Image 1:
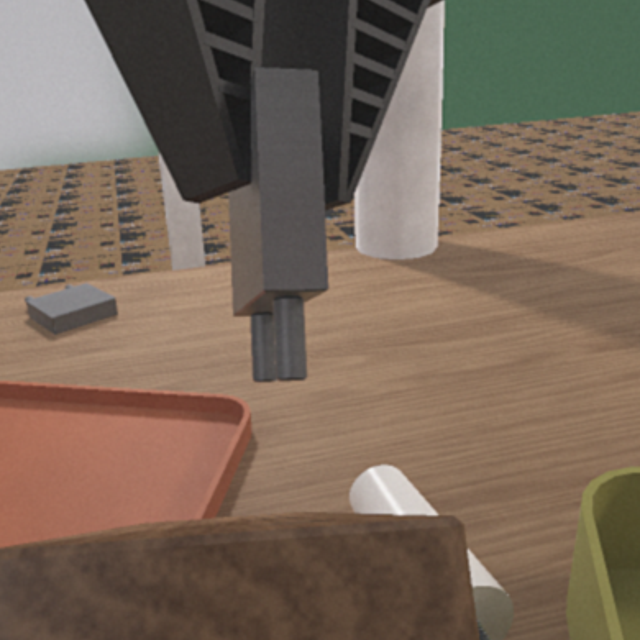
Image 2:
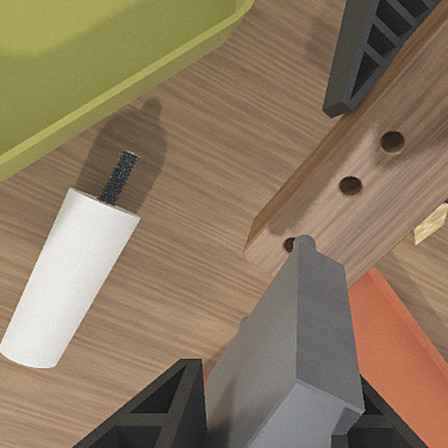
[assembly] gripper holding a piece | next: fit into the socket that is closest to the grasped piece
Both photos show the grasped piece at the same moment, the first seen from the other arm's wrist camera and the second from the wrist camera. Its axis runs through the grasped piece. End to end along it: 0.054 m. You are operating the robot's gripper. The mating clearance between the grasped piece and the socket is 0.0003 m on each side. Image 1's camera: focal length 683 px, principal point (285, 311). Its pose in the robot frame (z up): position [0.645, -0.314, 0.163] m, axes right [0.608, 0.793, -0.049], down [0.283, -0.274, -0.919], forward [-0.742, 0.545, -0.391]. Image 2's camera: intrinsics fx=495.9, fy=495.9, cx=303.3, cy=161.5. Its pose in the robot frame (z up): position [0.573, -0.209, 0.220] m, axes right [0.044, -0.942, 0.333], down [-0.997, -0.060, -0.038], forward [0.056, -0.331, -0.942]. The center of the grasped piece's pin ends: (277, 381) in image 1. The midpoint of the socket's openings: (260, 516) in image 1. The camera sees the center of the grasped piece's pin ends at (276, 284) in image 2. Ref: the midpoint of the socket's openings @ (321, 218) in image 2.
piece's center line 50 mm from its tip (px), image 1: (267, 134)
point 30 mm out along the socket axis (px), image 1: (251, 347)
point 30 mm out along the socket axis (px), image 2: (312, 288)
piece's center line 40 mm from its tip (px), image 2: (264, 412)
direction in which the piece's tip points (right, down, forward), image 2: [0.00, -0.33, 0.94]
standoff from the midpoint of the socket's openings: 24.9 mm
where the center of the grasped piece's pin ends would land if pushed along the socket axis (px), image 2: (289, 227)
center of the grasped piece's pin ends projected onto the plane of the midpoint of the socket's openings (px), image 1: (285, 514)
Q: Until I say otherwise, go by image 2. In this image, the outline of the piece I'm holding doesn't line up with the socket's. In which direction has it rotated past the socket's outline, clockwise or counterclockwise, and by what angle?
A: Counterclockwise, 5.8°.
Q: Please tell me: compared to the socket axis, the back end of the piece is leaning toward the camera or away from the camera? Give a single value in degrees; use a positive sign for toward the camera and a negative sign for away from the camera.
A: 9.1
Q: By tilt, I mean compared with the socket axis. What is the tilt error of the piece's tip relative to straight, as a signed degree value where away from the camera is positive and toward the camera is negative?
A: +9.1°
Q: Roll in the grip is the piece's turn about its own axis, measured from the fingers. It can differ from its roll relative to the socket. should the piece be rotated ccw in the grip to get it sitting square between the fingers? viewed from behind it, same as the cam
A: yes
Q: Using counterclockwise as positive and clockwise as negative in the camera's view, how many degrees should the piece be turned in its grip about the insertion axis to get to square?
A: +30.6°
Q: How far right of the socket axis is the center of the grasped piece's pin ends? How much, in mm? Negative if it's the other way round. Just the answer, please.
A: -8.8
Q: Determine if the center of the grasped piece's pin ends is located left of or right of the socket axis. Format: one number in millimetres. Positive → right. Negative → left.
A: -8.8
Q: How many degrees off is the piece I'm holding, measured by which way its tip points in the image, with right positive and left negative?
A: -4.4°
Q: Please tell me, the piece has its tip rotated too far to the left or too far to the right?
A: Too far to the left.
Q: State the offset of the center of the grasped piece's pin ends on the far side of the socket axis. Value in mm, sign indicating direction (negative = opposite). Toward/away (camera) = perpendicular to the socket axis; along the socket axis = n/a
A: 5.3
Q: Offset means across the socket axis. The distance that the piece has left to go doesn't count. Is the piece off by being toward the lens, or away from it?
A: Away from the lens, 5.3 mm.
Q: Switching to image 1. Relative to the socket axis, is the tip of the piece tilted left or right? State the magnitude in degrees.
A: left, 1.1°
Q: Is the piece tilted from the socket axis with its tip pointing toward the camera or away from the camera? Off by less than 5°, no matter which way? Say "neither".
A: away
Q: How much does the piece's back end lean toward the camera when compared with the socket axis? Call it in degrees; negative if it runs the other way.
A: 10.0
